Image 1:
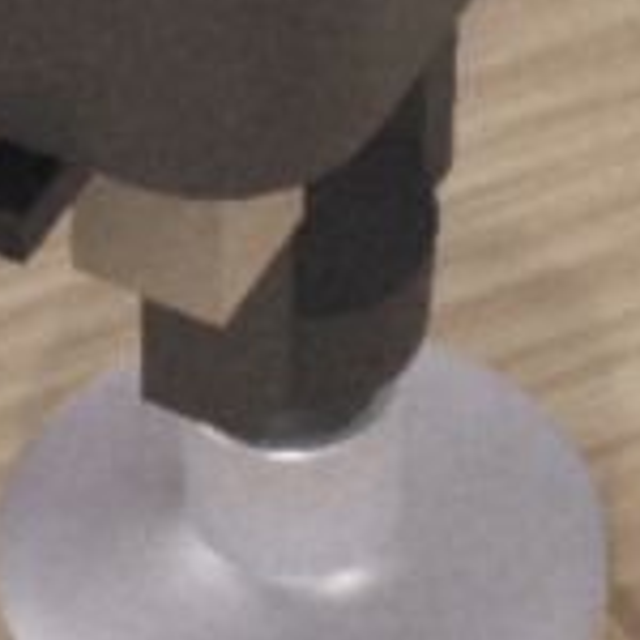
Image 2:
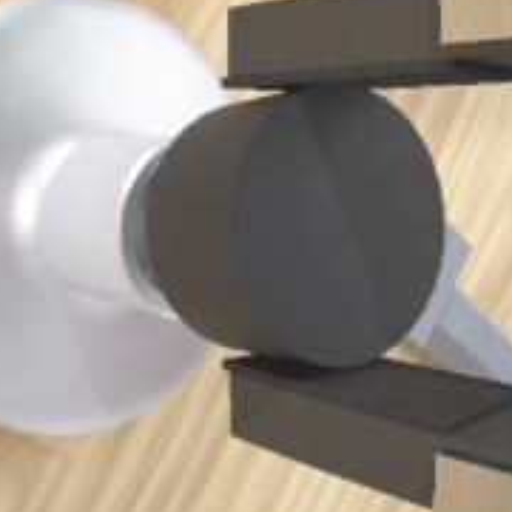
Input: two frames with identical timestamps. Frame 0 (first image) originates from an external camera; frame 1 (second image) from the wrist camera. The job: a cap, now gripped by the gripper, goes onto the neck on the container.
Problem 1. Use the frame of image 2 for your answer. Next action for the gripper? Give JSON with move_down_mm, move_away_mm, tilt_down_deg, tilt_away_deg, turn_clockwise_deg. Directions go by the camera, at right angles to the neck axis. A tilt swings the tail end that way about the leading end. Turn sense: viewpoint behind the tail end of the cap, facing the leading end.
{"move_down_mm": 1.0, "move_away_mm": 2.1, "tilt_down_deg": 4, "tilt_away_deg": 8, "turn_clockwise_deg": 0}
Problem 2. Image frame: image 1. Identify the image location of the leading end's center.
(296, 304)
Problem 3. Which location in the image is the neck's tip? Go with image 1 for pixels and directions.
(289, 375)
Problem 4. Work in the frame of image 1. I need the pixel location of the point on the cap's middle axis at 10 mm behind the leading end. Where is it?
(300, 247)
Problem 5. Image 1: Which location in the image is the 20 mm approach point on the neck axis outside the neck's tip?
(285, 244)
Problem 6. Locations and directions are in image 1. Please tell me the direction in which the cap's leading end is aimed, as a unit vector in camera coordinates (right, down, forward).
[0.04, 0.64, 0.77]
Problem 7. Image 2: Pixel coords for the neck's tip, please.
(195, 228)
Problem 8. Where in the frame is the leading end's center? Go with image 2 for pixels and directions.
(254, 226)
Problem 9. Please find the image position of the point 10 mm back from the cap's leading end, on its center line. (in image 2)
(309, 225)
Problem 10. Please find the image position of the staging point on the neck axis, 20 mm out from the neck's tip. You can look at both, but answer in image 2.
(309, 241)
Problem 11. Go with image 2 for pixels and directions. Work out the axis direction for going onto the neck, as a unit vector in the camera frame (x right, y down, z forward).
[-0.73, 0.00, 0.69]
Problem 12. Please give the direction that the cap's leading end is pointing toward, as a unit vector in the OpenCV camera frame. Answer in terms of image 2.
[-0.64, 0.09, 0.76]
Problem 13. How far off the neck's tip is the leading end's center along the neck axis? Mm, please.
13.1 mm
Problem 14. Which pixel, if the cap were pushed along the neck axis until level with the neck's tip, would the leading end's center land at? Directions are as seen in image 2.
(183, 218)
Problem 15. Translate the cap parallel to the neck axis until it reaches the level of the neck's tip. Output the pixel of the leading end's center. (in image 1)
(299, 389)
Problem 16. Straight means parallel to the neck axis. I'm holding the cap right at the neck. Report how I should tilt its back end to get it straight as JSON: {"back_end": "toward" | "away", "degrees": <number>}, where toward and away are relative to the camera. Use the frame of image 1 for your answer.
{"back_end": "away", "degrees": 8}
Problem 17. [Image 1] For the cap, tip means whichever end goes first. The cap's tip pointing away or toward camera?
away
